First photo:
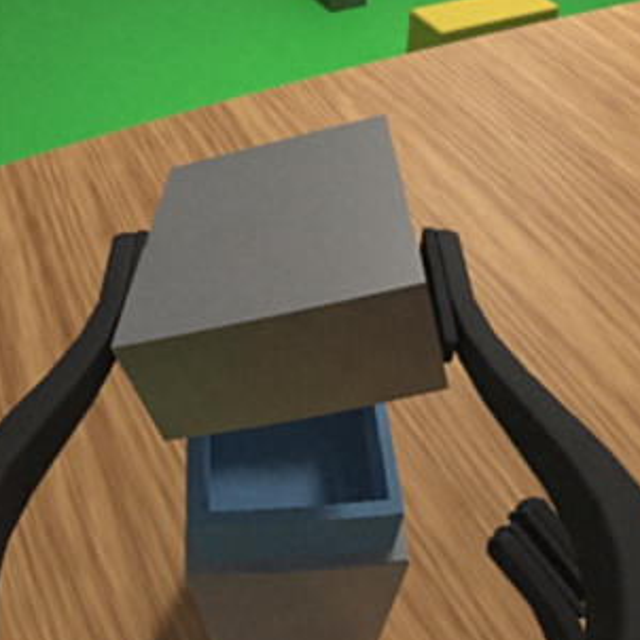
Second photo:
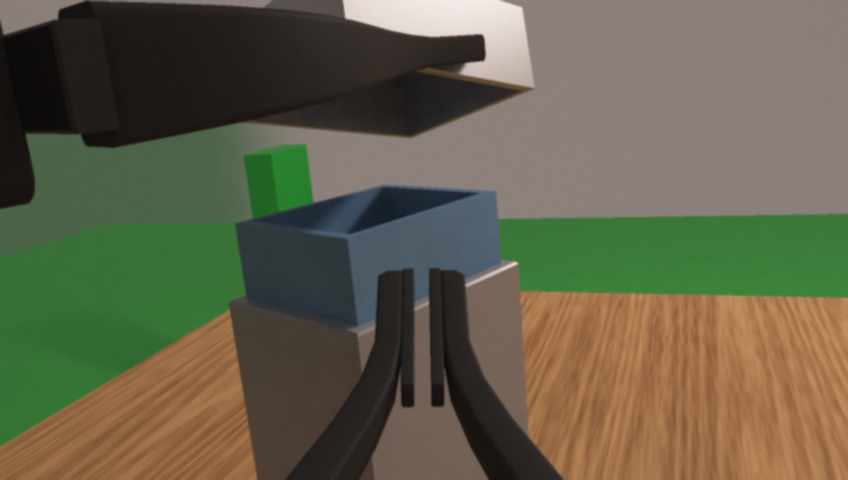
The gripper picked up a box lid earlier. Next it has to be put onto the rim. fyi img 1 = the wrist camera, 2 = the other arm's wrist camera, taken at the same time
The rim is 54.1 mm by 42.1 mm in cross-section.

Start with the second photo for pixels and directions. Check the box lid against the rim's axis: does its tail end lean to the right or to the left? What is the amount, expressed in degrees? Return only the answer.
Left, 1 degree
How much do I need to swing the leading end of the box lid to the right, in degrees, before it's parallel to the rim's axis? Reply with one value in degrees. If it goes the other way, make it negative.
-1
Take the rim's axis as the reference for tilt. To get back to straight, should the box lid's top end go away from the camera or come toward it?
Toward
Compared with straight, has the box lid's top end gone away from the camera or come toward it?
Away
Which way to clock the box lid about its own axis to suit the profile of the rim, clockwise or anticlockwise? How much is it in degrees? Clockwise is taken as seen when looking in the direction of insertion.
Anticlockwise, 3 degrees
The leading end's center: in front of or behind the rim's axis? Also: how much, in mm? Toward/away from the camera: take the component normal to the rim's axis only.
Behind, 2 mm
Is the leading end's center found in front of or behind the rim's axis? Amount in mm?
Behind, 2 mm
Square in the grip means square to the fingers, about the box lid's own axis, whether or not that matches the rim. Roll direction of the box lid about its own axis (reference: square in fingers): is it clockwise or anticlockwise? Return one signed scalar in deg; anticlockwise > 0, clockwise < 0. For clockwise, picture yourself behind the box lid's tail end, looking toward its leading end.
-2
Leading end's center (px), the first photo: [302, 307]
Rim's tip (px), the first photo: [288, 407]
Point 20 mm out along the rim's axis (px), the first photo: [287, 352]
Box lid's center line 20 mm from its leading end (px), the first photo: [273, 222]
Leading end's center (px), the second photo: [387, 105]
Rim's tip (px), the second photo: [369, 206]
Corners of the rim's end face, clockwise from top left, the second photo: [234, 223], [384, 184], [496, 191], [347, 238]
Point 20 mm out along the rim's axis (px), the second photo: [360, 129]
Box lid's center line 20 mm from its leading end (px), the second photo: [377, 30]
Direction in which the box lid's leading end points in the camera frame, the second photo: [0.13, 0.99, -0.10]
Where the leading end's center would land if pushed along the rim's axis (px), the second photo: [396, 202]
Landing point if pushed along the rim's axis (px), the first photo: [301, 381]
